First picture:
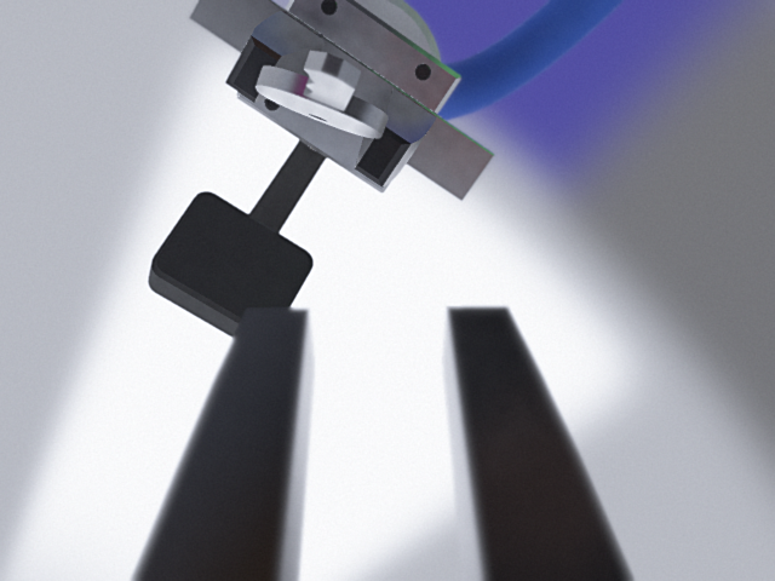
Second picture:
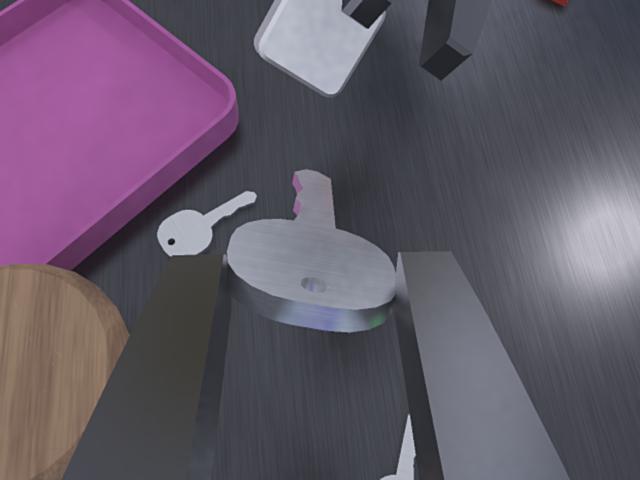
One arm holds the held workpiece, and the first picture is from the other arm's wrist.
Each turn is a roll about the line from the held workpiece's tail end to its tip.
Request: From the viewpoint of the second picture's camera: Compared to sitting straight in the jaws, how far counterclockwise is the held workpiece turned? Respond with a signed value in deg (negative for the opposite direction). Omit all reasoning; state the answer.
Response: -12.3
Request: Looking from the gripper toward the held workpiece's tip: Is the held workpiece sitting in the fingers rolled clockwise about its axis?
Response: Yes
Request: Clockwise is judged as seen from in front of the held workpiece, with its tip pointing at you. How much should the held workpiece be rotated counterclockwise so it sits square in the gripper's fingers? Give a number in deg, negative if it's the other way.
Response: -12.3
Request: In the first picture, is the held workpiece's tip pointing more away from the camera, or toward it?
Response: Toward
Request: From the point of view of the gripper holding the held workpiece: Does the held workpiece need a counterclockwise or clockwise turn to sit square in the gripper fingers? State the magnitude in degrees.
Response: Counterclockwise, 12.3°
